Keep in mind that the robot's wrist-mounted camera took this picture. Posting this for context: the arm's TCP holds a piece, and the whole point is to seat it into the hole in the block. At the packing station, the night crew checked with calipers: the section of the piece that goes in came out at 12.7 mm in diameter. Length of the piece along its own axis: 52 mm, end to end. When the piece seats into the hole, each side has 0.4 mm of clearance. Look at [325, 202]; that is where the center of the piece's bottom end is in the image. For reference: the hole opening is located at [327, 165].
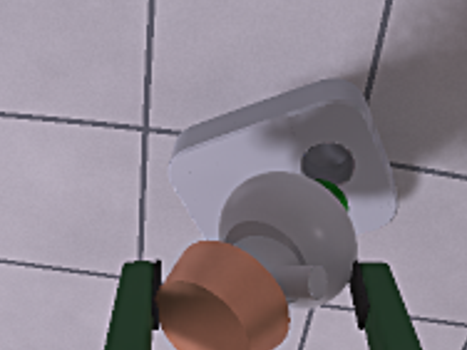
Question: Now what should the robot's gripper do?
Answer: Swing the piece's tail end 28° to the right and 6° further from the camera, pivoting on its leading end. Move the piece 1.1 mm to the right and 1.0 mm further from the camera. Then guide it straight in.
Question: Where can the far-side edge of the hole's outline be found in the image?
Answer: [329, 187]
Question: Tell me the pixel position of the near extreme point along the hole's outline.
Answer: [326, 143]
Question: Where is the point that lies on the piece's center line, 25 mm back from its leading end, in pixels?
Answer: [272, 256]
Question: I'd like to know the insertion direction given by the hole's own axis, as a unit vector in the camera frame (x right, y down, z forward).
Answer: [0.11, -0.69, 0.72]
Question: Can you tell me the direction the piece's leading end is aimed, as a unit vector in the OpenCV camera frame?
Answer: [0.57, -0.55, 0.61]
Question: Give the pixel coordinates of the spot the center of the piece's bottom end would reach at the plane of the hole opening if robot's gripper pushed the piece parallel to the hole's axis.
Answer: [323, 162]
